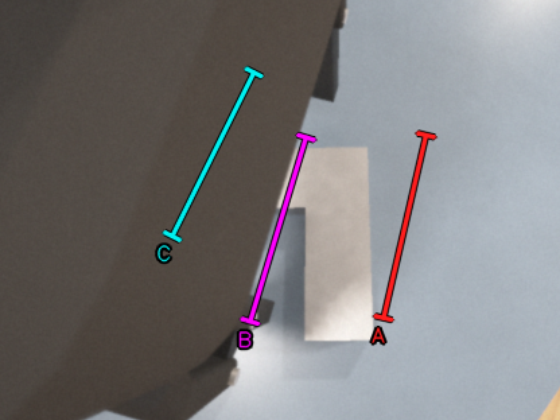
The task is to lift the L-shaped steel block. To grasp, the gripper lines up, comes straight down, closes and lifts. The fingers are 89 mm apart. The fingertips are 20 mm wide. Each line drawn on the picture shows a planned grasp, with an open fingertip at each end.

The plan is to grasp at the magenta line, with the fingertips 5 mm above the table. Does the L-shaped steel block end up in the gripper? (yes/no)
yes
